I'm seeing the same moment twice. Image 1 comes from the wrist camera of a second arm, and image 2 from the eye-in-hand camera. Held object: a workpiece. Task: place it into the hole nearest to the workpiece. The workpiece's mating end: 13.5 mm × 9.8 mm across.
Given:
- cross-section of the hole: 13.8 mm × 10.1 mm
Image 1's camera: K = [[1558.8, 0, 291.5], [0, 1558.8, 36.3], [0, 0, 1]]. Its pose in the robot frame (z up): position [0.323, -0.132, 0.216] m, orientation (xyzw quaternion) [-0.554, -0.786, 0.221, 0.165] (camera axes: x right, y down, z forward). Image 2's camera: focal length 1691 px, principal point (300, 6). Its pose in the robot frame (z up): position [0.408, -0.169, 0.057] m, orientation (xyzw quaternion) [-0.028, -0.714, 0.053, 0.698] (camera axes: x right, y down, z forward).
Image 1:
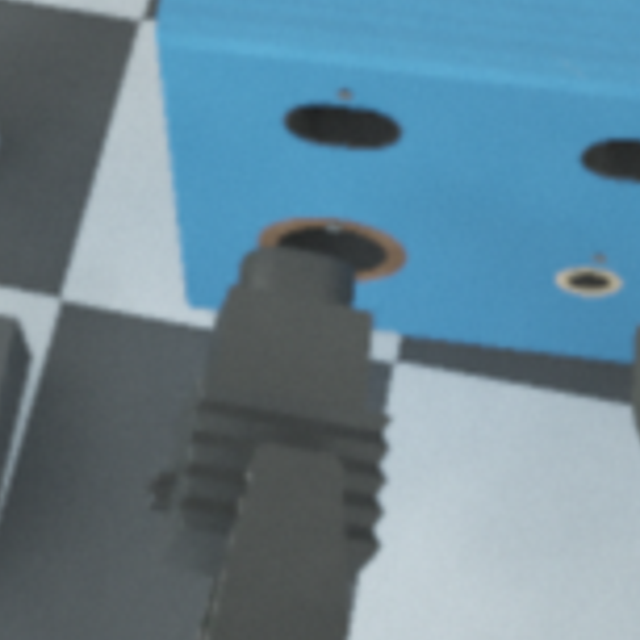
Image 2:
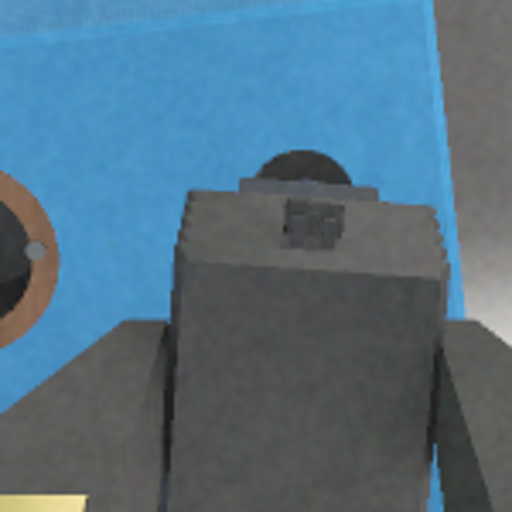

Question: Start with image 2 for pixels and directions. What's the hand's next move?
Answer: Turn the workpiece 11° counterclockwise, as seen from its tail end. Move the workpiece 3 mm away from the camera. Then push it straight in.
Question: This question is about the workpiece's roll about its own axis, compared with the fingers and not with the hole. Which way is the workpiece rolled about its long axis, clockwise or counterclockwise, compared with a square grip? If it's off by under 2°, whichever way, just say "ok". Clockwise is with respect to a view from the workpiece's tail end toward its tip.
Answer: clockwise
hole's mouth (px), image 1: (342, 127)
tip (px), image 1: (298, 267)
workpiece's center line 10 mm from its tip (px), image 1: (287, 350)
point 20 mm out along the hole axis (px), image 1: (323, 281)
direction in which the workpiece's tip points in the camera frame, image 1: [0.12, -0.84, 0.53]
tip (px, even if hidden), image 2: (301, 249)
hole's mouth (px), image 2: (303, 219)
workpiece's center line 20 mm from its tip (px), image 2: (302, 330)
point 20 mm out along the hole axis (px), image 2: (304, 286)
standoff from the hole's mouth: 19 mm
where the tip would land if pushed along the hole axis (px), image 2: (301, 190)
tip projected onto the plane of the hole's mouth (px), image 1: (317, 124)
